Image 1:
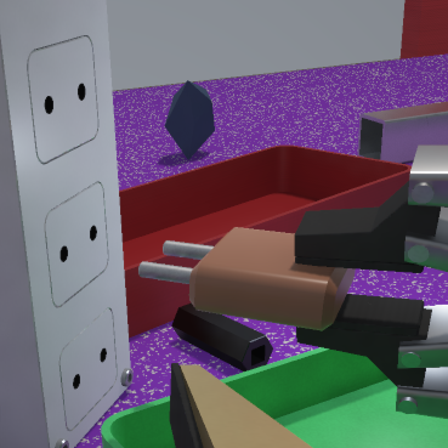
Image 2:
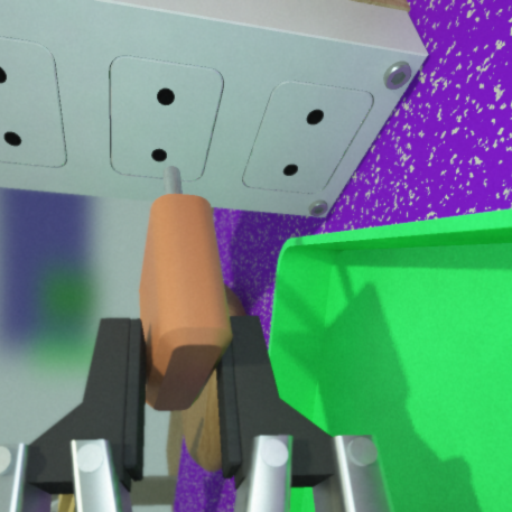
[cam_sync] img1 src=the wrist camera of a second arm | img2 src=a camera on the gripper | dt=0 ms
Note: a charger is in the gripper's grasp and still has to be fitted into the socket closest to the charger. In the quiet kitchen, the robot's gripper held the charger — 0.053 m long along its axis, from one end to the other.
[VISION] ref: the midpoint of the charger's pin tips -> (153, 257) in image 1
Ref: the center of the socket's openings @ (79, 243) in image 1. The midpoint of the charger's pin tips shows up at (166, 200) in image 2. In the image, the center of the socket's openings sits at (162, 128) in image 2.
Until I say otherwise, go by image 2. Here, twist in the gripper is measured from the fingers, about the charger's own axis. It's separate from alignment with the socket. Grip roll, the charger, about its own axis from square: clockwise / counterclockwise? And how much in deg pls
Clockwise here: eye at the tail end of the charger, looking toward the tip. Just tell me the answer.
Clockwise, 10°
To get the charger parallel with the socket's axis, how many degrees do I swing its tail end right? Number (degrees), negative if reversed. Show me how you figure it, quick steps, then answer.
Tip at (166, 200)
50 mm back along its center line: (181, 369)
If it were straight, that would be at (168, 373)
The difference has a component of 13.3 px right
At about 4.67 px/mm, that's 13.3 / 4.67 = 2.8 mm
Its tail end leans asin(2.8 / 50) = 3° that way, so its tip points left
Answer: -3
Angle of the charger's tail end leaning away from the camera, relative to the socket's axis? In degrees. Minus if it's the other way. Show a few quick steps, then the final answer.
If it were straight, the charger would be seen about 45° from end-on
It's seen about 43° from end-on
Its tail end leans 45 - 43 = 2° towards the camera, so its tip points away from the camera
Answer: -2
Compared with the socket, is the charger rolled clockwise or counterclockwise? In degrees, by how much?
Clockwise, 2°
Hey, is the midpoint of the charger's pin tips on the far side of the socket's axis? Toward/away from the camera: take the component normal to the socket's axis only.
Yes
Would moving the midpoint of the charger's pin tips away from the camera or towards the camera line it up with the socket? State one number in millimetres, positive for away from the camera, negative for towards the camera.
-2.9
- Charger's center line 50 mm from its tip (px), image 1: (333, 282)
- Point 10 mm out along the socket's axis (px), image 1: (108, 246)
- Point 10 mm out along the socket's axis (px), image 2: (162, 151)
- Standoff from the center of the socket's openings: 25.5 mm
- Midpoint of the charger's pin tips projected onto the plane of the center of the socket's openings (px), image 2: (165, 137)
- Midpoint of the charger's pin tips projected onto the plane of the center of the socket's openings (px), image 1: (75, 250)
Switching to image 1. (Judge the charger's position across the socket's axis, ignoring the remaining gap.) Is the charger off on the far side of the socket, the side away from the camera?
No
